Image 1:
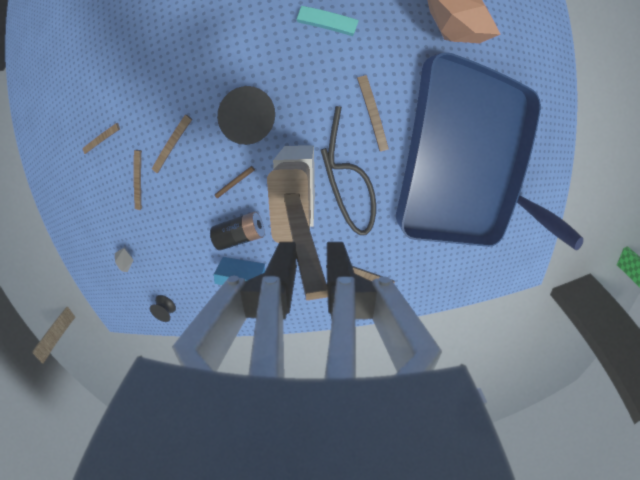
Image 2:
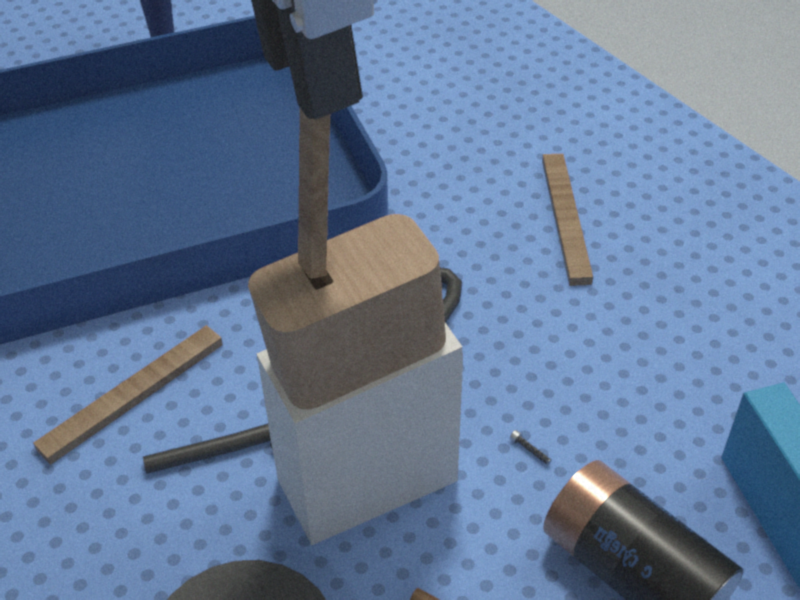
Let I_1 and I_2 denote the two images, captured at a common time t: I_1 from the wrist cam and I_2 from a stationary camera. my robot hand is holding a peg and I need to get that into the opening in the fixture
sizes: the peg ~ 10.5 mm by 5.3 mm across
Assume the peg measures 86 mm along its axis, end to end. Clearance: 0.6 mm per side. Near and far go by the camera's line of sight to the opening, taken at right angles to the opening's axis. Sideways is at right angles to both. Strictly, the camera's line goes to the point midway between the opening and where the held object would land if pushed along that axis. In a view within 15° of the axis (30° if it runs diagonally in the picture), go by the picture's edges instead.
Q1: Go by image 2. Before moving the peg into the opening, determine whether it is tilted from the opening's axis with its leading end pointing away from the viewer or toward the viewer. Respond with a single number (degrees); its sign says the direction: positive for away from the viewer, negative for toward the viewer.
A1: -16
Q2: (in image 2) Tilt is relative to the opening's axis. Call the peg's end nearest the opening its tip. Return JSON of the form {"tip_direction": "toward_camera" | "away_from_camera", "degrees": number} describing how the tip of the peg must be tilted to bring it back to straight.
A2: {"tip_direction": "away_from_camera", "degrees": 16}
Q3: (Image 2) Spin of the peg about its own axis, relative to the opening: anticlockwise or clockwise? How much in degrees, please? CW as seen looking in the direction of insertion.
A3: 1° clockwise
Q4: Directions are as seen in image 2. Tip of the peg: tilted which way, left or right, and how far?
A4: 12° to the left
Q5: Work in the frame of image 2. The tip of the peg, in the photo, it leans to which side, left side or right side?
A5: left
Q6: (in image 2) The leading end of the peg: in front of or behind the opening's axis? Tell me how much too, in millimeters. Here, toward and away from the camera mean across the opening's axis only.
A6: 0.3 mm in front
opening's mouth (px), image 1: (291, 197)
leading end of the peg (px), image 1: (291, 197)
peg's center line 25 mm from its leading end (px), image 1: (296, 217)
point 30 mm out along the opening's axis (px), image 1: (286, 211)
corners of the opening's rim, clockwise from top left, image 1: (283, 193), (299, 193), (300, 202), (284, 202)
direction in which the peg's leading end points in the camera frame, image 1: [-0.22, -0.64, 0.74]
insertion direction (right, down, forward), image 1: [0.00, -0.42, 0.91]
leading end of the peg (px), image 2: (312, 268)
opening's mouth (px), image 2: (317, 274)
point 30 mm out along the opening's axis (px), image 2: (302, 203)
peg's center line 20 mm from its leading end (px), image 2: (313, 209)
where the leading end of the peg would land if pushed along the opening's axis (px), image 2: (313, 275)
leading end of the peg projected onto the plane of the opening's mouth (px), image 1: (291, 196)
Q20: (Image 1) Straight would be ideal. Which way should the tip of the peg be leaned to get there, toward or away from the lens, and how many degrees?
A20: Away from the lens, 10°
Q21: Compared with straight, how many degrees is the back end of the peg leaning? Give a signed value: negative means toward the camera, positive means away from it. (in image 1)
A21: +10°
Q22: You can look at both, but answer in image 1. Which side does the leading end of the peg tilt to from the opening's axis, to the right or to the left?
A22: left
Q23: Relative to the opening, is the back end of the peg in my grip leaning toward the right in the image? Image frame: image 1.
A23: Yes
